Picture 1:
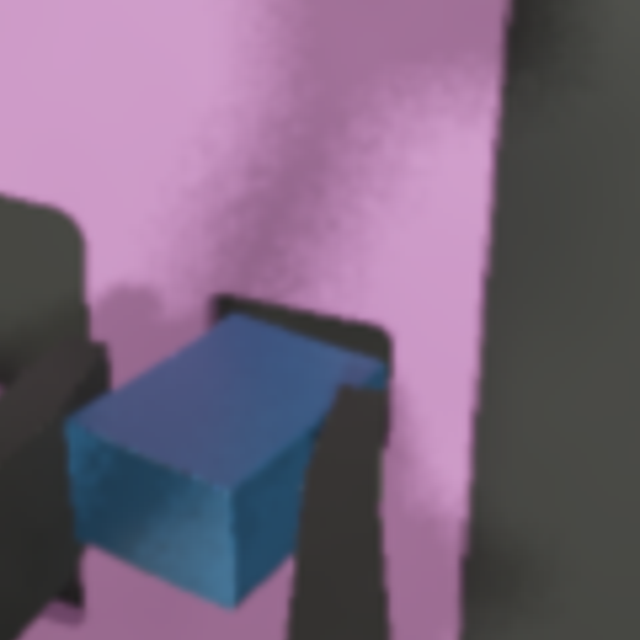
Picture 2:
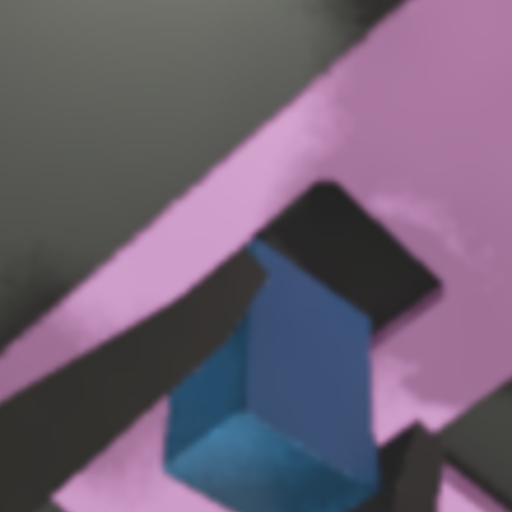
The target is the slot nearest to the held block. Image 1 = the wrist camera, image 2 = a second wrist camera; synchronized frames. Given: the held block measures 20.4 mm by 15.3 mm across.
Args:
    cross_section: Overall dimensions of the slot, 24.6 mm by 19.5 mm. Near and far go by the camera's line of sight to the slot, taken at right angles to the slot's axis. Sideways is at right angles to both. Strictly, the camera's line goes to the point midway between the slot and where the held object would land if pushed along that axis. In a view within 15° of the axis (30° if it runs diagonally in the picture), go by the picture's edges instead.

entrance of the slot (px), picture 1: (296, 375)
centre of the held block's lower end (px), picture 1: (306, 394)
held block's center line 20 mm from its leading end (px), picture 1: (206, 471)
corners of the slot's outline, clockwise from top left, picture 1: (204, 288), (396, 325), (389, 458), (205, 419)
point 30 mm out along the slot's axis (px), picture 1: (209, 503)
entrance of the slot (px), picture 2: (342, 270)
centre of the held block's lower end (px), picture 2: (276, 309)
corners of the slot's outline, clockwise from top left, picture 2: (233, 248), (327, 170), (453, 290), (357, 361)
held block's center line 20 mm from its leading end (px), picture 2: (271, 419)
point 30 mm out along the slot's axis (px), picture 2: (301, 395)
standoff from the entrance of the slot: 11.8 mm
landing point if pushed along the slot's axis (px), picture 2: (293, 266)
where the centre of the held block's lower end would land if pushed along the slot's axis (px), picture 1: (335, 349)

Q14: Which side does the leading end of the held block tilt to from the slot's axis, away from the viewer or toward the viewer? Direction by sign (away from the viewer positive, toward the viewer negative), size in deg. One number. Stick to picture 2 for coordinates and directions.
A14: -6

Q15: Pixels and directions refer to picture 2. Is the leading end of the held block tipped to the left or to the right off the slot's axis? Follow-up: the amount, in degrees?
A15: 12° left

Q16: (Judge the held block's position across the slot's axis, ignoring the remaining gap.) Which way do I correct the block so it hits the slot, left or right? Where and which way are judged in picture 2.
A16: right

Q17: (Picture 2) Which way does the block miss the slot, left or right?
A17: left

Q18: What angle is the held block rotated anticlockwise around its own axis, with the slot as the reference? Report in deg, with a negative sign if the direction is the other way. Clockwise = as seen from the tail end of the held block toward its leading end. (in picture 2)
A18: 0
